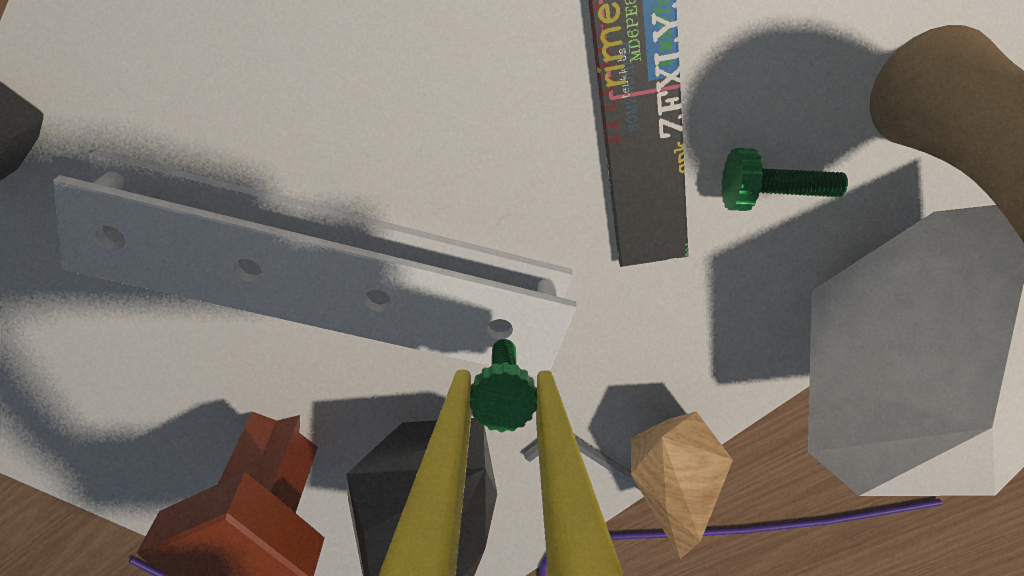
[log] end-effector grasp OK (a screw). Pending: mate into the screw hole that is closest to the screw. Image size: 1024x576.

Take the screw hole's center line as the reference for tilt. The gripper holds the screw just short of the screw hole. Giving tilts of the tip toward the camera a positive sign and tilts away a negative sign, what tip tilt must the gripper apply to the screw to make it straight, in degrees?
+13°

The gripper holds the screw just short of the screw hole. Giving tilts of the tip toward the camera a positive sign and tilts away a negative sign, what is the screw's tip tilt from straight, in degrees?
-13°

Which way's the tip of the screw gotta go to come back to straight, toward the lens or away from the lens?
Toward

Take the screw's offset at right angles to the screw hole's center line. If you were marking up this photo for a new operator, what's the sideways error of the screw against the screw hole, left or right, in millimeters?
Right, 1.2 mm

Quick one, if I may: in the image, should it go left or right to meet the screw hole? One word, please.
left

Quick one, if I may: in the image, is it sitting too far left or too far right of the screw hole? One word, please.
right

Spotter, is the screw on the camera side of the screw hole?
No
